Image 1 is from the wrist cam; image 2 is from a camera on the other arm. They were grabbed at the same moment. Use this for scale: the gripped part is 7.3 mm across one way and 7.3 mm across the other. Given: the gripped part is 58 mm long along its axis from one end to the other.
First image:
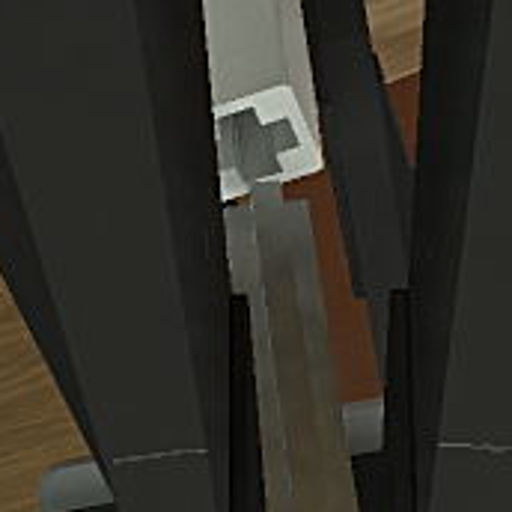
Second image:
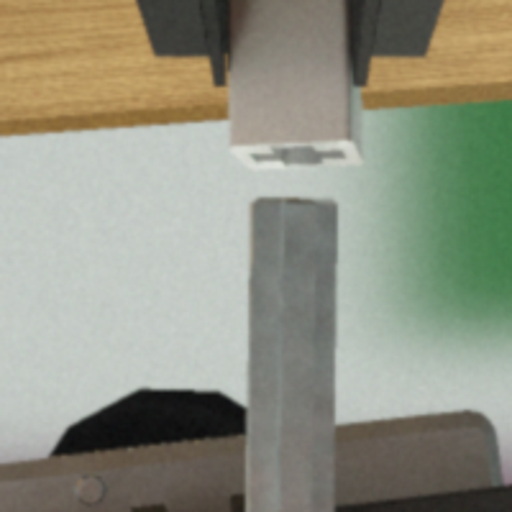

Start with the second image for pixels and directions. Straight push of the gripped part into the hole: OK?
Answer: No. Swing the gripped part's back end 10.3° nearer to the camera, pivoting on its leading end. Roll it 16.9° anticlockwise, as seen from its back end. Move the gripped part 3.3 mm further from the camera. Then guide it straight in.
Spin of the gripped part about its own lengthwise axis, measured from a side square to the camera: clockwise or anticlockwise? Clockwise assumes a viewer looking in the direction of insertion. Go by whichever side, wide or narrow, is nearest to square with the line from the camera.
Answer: clockwise
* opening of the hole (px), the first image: (248, 146)
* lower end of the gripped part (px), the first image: (265, 212)
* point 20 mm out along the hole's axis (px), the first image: (272, 343)
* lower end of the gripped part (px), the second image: (293, 197)
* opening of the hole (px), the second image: (298, 156)
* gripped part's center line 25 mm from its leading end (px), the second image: (289, 485)
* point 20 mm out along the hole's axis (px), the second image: (301, 381)
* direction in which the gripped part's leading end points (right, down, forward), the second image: [0.02, -1.00, 0.00]
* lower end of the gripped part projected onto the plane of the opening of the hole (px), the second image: (293, 148)
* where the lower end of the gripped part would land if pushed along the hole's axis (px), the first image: (260, 171)
